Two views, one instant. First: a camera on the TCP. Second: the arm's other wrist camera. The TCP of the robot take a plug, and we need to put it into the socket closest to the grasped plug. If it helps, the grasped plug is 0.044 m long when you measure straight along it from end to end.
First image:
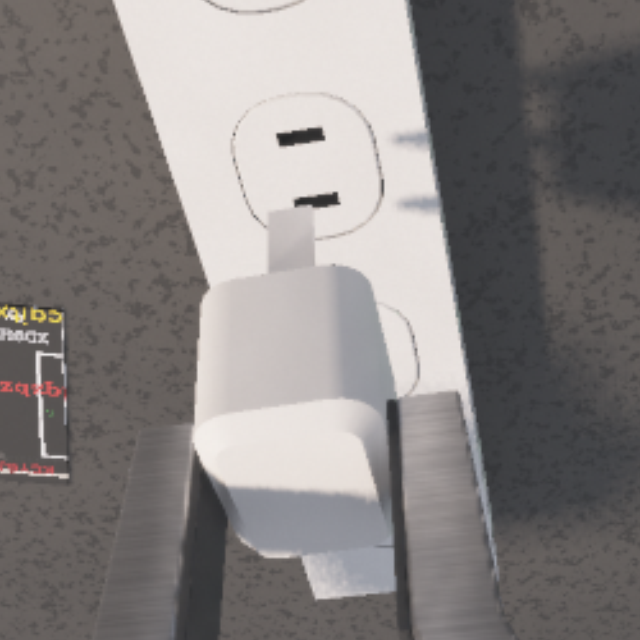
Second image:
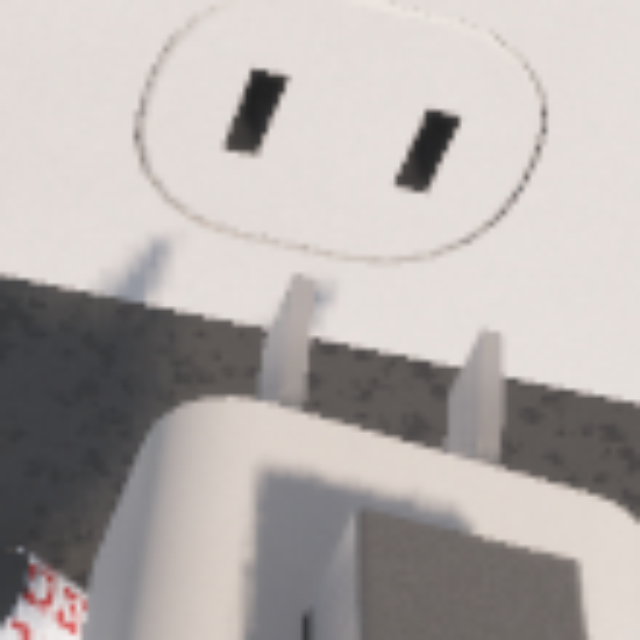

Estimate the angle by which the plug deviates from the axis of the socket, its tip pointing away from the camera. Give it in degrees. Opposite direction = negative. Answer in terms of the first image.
-6
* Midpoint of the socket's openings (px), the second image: (342, 132)
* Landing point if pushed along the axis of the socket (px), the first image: (304, 163)
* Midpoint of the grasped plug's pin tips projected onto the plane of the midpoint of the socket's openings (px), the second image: (364, 132)
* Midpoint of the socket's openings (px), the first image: (308, 170)
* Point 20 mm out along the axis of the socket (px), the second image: (360, 330)
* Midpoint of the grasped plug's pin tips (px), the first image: (300, 241)
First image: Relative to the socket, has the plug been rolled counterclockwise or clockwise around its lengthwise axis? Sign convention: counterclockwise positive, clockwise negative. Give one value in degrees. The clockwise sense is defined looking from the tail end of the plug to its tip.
0
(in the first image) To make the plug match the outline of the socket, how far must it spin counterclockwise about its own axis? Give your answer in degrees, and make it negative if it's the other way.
0
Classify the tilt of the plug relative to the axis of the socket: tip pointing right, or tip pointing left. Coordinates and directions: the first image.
Left
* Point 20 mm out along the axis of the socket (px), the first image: (305, 247)
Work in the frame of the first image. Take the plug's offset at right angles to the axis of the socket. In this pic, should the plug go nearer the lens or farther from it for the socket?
Farther
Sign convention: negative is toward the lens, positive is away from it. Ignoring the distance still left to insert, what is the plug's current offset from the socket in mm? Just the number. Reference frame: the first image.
-1
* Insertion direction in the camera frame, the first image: [0.01, -0.64, 0.77]
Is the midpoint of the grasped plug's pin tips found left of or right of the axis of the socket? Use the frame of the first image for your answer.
Left
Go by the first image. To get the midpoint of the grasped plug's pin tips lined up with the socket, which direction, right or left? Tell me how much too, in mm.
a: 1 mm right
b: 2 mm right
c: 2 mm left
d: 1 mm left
a
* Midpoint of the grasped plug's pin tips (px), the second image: (384, 333)
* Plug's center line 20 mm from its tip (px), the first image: (302, 346)
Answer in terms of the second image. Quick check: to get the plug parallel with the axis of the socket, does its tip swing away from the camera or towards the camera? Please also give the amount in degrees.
1° towards
